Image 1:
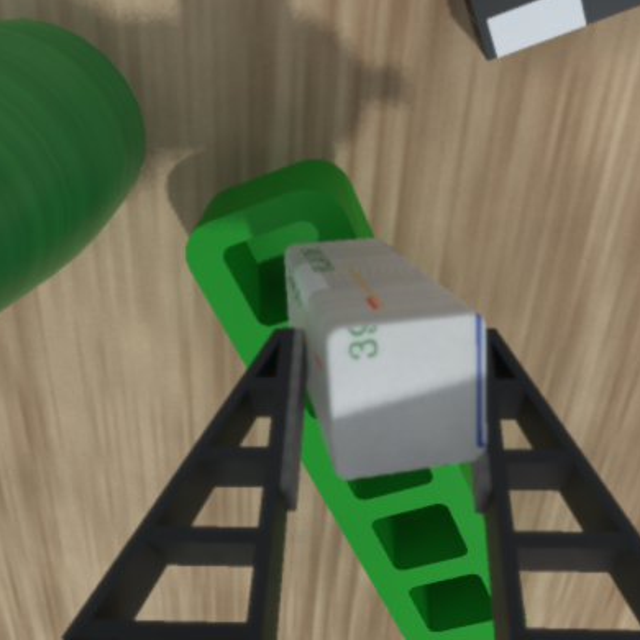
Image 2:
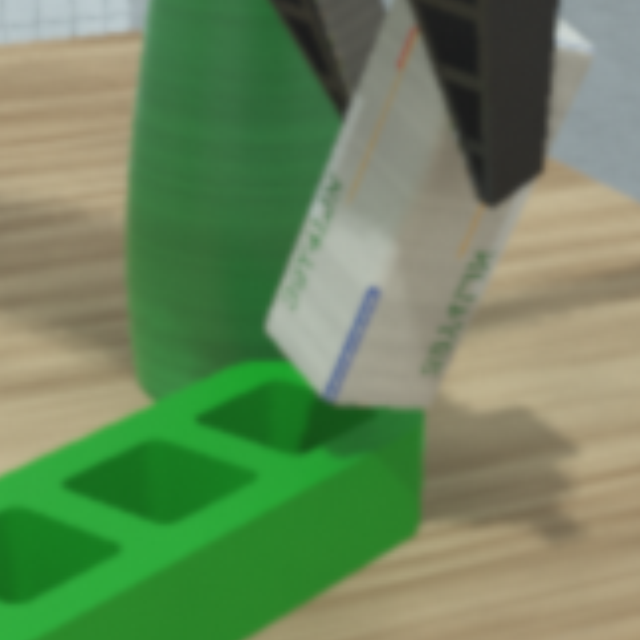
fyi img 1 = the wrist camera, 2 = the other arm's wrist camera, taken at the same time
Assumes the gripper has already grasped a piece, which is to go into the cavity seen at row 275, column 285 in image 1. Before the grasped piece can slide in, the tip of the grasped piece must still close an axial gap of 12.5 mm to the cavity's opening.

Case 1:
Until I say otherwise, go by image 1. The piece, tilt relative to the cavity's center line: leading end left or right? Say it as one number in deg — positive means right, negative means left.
-10
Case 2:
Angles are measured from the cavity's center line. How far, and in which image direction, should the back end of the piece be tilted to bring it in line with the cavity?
10° to the left
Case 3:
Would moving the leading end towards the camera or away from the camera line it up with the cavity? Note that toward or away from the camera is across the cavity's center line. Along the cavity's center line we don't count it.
Away
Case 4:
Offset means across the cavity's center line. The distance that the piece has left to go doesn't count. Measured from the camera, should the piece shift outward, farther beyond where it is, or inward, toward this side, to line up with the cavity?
Outward
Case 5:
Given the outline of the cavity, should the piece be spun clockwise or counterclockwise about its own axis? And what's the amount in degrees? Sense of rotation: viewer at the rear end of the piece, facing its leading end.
21° counterclockwise
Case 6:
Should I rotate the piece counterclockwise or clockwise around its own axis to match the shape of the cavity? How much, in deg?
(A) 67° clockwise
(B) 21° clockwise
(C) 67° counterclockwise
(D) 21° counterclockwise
D
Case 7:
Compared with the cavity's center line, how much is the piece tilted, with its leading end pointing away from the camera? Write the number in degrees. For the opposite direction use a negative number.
18
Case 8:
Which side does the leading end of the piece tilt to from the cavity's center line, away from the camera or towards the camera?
Away
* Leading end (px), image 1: (337, 289)
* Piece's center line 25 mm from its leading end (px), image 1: (360, 323)
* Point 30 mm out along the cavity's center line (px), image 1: (265, 349)
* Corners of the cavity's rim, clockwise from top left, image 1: (218, 250), (310, 217), (350, 300), (262, 329)
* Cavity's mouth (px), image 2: (286, 416)
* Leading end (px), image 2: (348, 367)
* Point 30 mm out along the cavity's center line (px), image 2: (287, 237)
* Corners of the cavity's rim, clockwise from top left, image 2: (186, 420), (275, 377), (385, 411), (298, 458)
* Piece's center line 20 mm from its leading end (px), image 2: (396, 254)
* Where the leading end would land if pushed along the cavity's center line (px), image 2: (346, 440)
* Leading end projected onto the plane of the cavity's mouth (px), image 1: (340, 263)
